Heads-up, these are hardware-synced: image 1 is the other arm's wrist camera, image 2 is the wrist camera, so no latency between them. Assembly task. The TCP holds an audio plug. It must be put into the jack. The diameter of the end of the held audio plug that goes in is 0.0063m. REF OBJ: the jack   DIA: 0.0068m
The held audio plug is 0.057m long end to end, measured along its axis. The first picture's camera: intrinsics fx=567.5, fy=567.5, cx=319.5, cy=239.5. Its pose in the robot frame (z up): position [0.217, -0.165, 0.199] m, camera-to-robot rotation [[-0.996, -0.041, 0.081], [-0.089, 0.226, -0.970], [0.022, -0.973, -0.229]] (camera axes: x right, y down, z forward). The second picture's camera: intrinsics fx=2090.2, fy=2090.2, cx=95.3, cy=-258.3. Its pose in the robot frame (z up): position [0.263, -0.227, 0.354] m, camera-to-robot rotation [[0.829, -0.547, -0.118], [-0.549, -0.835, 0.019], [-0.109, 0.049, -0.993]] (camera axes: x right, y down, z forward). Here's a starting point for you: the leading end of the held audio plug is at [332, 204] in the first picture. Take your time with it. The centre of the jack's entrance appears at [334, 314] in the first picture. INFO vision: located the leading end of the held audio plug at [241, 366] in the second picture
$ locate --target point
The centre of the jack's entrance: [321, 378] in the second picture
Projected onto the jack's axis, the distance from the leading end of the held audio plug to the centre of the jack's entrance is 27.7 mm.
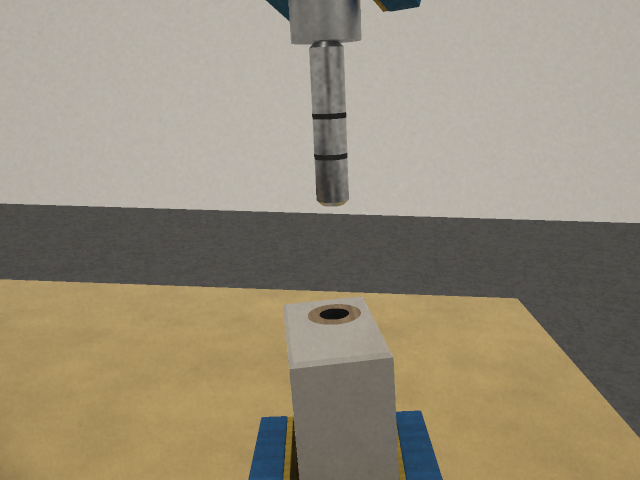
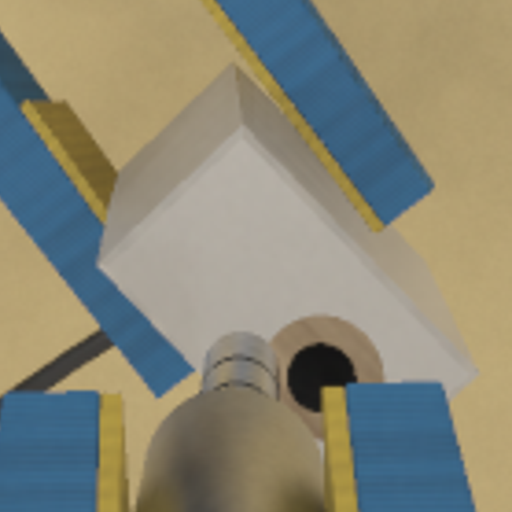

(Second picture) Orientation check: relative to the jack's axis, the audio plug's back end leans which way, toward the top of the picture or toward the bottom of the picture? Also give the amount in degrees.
0°
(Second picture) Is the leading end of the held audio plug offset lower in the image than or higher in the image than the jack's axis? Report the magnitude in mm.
8 mm higher
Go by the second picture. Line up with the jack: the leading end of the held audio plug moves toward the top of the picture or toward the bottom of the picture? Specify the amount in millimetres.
8 mm down
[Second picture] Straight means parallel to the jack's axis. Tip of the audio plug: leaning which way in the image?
Right
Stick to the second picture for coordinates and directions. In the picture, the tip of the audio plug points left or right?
right
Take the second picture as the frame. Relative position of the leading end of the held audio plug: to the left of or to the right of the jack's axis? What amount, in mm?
8 mm left
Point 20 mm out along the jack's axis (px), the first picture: [328, 228]
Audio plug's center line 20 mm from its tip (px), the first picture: [328, 98]
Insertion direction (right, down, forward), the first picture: [0.07, 0.97, 0.25]
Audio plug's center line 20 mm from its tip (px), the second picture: [236, 436]
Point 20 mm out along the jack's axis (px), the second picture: [335, 441]
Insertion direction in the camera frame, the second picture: [0.05, 0.03, 1.00]
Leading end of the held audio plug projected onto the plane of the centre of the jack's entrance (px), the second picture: [235, 289]
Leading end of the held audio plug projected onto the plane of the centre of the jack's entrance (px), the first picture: [341, 334]
